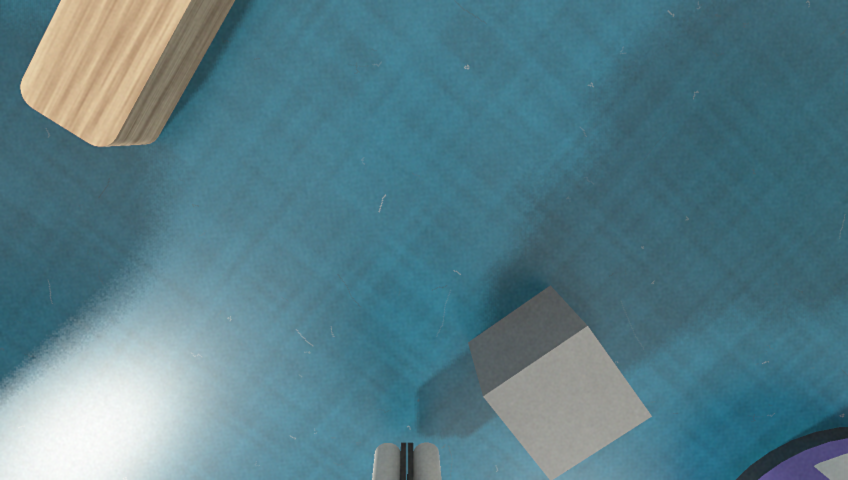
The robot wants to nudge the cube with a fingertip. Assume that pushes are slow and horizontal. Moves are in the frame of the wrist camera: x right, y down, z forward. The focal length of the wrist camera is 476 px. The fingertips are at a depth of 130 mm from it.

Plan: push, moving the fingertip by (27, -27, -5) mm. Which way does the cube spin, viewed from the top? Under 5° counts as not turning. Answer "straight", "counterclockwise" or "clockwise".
clockwise
